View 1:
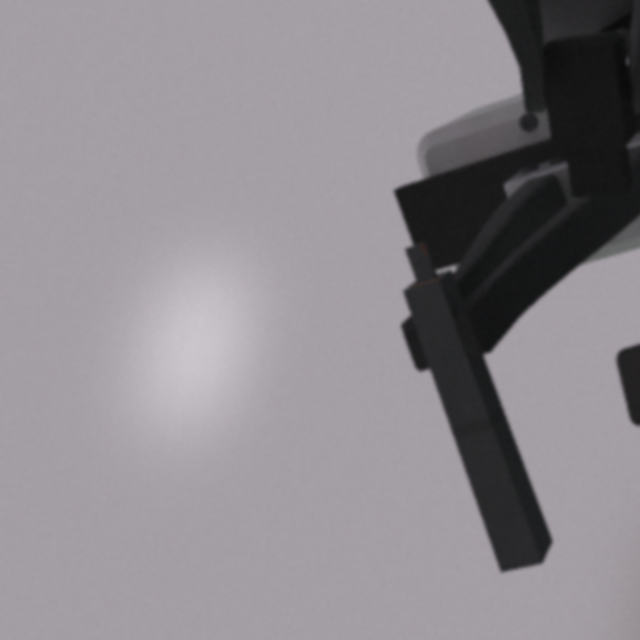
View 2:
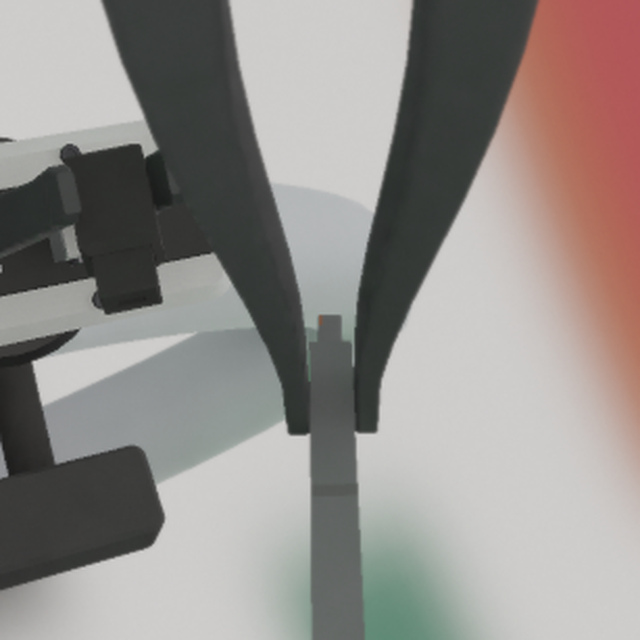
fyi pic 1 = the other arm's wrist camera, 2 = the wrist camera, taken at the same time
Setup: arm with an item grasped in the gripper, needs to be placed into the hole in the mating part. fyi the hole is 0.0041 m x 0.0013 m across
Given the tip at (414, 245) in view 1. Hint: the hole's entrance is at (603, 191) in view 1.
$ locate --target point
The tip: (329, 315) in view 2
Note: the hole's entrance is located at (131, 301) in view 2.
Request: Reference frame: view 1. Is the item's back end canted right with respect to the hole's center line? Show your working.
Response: Tip at (414, 245)
50 mm back along its center line: (526, 553)
If it were straight, that would be at (465, 558)
The difference has a component of 62.0 px right
At about 6.59 px/mm, that's 62.0 / 6.59 = 9.4 mm
Its back end leans asin(9.4 / 50) = 11° that way, so its tip points left
Final answer: Yes

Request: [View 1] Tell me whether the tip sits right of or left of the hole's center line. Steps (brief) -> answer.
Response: Tip at (414, 245), hole at (603, 191)
Gap along the axis ≈ 3.3 mm
Pushed straight in, it lands at (411, 223)
Its miss has a component of 194.3 px left
Scale that way ≈ 6.65 px/mm
Offset = 194.3 / 6.65 = 29.2 mm
Final answer: Left

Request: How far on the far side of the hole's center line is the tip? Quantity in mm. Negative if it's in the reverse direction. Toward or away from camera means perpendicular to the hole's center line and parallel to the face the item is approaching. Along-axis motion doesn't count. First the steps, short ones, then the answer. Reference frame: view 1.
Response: View 1: tip at (414, 245), hole at (603, 191)
View 2: tip at (329, 315), hole at (131, 301)
Let g be the gap along the axis, d the offset away from view 1's camera, and s the offset to the right in view 1
s ≈ -29.2 mm
In view 1 it looks 3.9 mm out along the axis: 0.98 g - 0.21 d - 0.02 s = 3.9
In view 2 it looks 7.0 mm out along the axis: 0.87 g - 0.48 d - 0.13 s = 7.0
Solving: g = 3.2 mm, d = -0.9 mm
Final answer: -0.9

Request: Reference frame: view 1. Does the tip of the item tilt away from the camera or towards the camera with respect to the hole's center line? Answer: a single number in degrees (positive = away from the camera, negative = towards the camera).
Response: 4

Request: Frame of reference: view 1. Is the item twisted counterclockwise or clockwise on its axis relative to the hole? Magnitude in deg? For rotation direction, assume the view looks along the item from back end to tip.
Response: Unclear from this view: probably between 23° clockwise and 12° counterclockwise. A closer look or another angle would help.

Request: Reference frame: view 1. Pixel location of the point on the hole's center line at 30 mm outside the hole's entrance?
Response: (630, 380)

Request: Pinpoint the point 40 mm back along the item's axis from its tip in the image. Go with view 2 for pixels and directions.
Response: (336, 580)

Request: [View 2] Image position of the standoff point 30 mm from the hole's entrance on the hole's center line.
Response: (168, 500)

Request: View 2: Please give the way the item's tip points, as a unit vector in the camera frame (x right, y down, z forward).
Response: [-0.02, -0.91, 0.41]

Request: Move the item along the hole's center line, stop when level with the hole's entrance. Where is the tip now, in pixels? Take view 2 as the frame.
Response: (324, 296)
